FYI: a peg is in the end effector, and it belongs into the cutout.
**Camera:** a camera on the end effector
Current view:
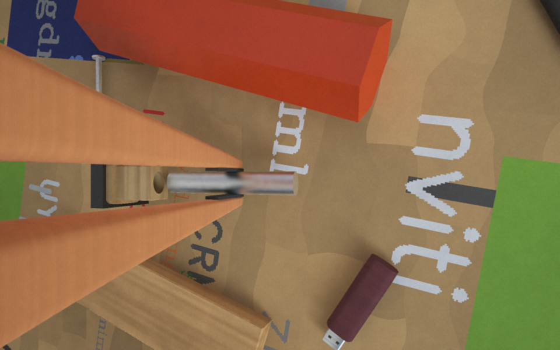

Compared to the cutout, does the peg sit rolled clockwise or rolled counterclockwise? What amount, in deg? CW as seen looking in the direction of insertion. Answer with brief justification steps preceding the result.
Across its leading end, its midline runs from [171, 171] to [171, 192]
Matched to the cutout, that would run from [171, 171] to [171, 192]
So it's rolled about 0°
=> 0°
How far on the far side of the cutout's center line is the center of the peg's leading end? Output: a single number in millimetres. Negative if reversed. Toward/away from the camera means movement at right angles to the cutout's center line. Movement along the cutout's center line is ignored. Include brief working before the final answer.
Leading end at [171, 182], cutout at [159, 182]
Gap along the axis ≈ 3.6 mm
Pushed straight in, it lands at [165, 182]
Its miss has a component of 6.3 px to the far side
Scale that way ≈ 1.5 px/mm
Offset = 6.3 / 1.5 = 4.2 mm
=> +4.2
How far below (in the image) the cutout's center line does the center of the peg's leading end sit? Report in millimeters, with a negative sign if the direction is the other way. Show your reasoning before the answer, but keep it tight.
Leading end at [171, 182], cutout at [159, 182]
Gap along the axis ≈ 3.6 mm
Pushed straight in, it lands at [165, 182]
Its miss has a component of 0.4 px toward the top of the picture
Scale that way ≈ 2.22 px/mm
Offset = 0.4 / 2.22 = 0.2 mm
=> -0.2
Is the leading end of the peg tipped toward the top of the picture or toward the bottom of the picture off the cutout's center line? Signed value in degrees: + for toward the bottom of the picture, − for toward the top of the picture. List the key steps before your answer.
Leading end at [171, 182]
50 mm back along its center line: [274, 183]
If it were straight, that would be at [274, 183]
The difference has a component of 0.1 px toward the top of the picture
At about 2.5 px/mm, that's 0.1 / 2.5 = 0.0 mm
Its tail end leans asin(0.0 / 50) = 0° that way
=> 0
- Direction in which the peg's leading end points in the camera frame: [-0.93, 0.00, 0.36]
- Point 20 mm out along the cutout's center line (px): [197, 182]
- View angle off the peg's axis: 52°
